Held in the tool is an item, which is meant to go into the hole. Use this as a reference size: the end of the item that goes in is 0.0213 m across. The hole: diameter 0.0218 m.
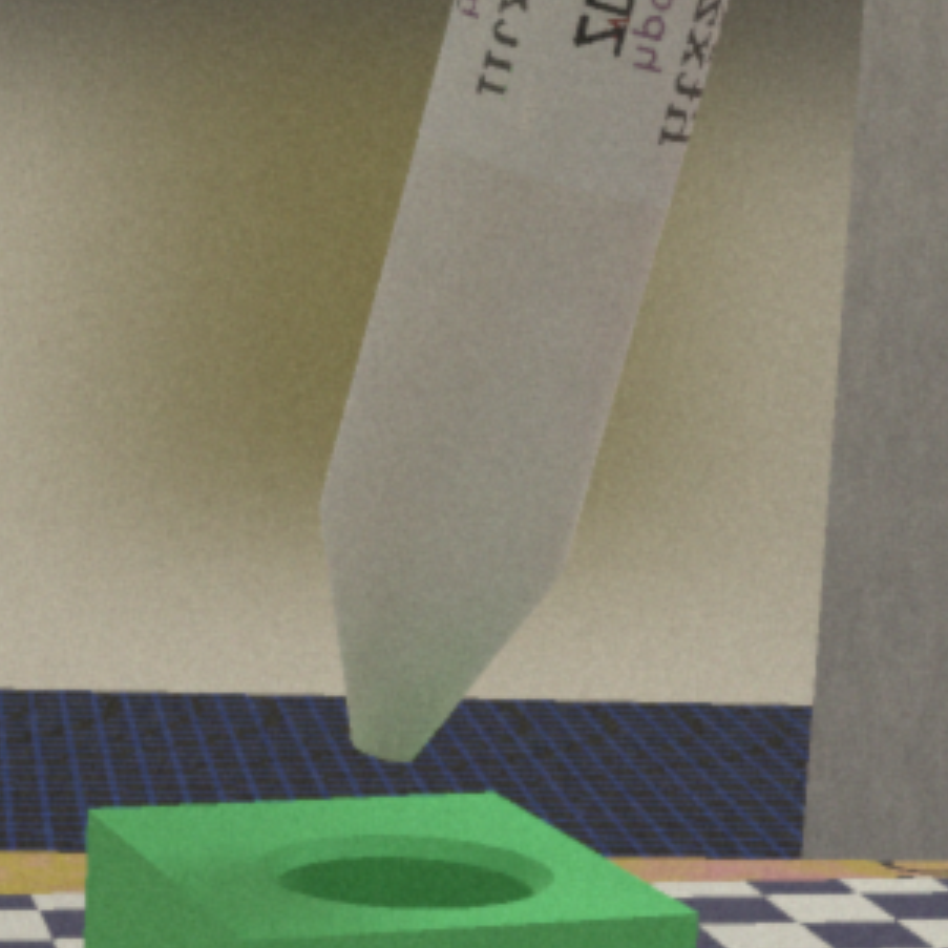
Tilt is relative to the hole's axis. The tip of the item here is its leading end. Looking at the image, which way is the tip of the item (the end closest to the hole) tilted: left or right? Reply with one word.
left
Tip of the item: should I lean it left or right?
Right.
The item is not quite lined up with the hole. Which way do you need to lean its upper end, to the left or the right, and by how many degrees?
To the left, 12.4°
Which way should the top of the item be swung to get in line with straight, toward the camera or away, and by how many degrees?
Away from the camera, 3.0°
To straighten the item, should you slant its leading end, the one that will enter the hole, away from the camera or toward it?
toward
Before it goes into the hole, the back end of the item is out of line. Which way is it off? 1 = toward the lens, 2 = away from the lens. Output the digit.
1
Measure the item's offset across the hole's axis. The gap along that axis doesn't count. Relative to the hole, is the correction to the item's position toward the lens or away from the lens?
Toward the lens
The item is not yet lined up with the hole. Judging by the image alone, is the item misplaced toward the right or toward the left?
Toward the left
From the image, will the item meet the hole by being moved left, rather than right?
No
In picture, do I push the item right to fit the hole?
Yes
